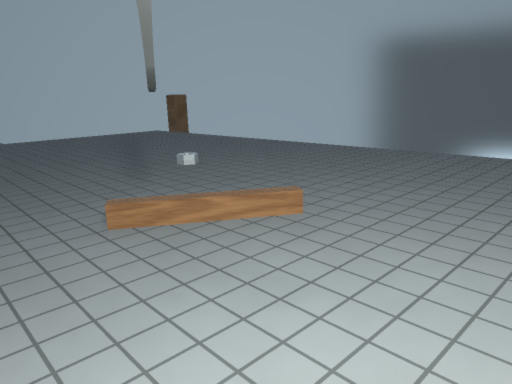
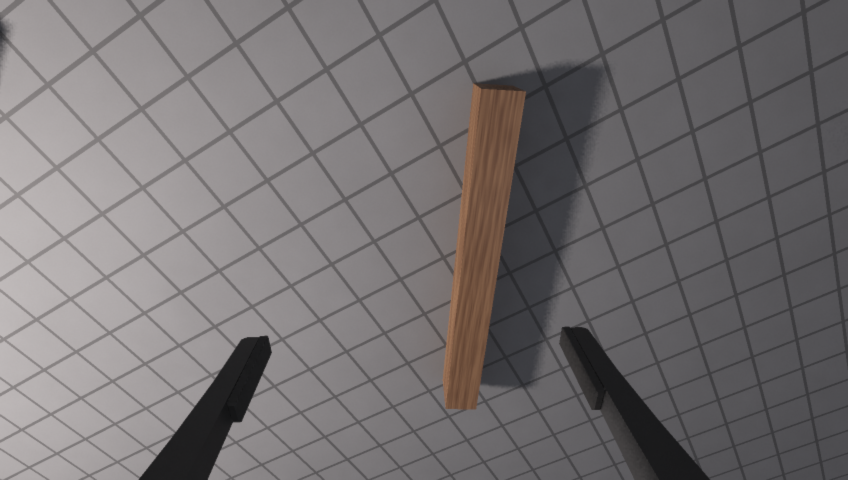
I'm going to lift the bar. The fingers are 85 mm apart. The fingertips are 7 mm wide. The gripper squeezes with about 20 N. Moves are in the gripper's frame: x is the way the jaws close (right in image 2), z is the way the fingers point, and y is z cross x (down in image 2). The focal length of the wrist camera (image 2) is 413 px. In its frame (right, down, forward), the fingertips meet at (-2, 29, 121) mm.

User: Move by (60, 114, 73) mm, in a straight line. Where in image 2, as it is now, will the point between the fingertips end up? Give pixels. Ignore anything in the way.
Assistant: (522, 410)

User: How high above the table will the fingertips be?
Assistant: 66 mm

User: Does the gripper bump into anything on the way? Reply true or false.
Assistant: false
